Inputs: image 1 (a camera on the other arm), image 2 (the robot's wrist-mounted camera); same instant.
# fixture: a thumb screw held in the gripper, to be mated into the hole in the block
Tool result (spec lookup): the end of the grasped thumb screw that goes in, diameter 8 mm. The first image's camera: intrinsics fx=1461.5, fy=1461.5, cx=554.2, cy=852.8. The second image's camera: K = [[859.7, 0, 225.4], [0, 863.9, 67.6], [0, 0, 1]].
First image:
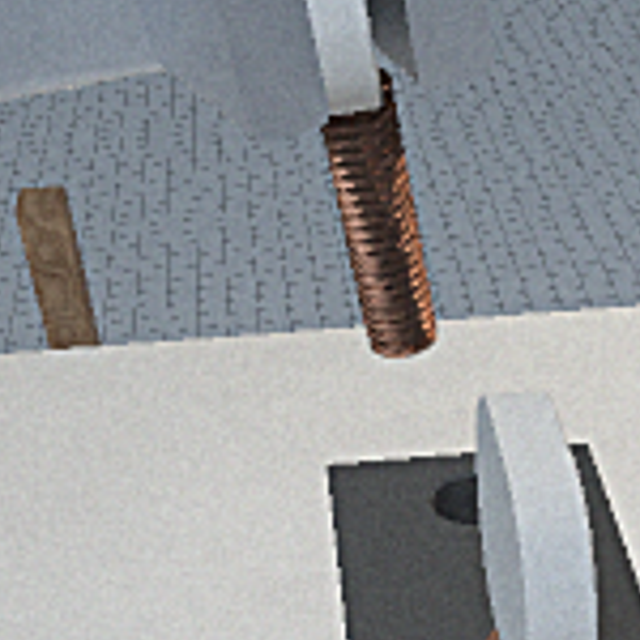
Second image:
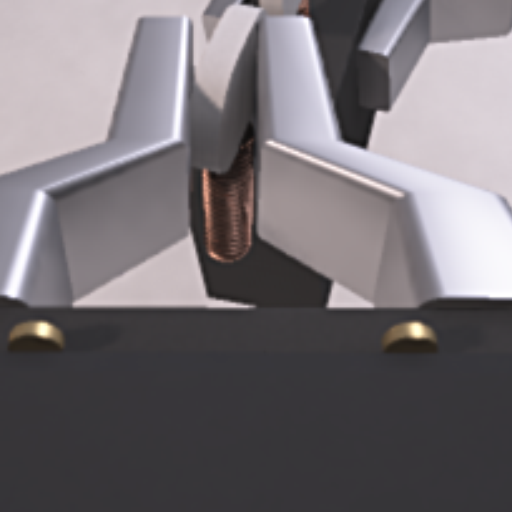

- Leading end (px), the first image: [404, 340]
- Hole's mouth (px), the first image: [476, 497]
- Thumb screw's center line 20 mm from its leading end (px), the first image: [366, 156]
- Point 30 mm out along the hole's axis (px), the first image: [465, 185]
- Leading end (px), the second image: [227, 243]
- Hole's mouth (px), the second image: [250, 139]
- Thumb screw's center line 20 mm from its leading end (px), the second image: [228, 162]
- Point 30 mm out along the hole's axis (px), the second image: [231, 19]
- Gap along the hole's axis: 3.3 mm
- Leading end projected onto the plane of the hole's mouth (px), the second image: [229, 255]
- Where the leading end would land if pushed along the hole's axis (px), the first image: [405, 368]
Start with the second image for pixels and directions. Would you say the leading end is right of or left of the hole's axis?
Left
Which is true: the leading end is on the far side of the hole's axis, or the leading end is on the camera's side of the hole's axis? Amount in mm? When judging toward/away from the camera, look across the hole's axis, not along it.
26.7 mm to the camera's side
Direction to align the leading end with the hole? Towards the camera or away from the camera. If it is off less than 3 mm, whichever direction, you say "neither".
Away
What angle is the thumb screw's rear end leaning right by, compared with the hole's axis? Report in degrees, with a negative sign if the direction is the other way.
8
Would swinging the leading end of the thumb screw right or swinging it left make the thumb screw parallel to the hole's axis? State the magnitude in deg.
8 deg right
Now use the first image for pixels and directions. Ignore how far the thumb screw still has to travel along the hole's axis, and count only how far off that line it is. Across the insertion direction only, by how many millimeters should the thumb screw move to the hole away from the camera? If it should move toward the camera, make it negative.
-26.9 mm
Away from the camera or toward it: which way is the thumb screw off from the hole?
away
